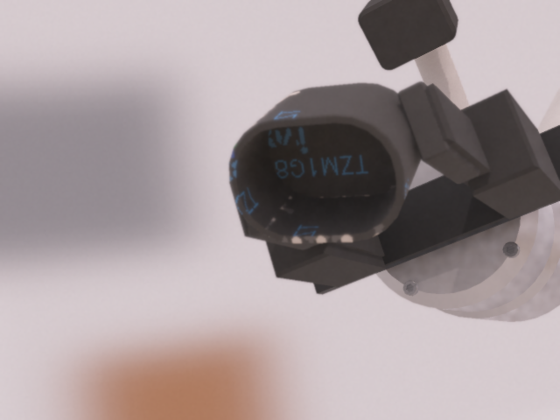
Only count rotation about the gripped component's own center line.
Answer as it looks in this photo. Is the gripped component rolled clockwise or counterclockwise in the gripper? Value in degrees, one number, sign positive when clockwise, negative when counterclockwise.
+20
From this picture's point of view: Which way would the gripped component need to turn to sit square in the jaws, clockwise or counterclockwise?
counterclockwise
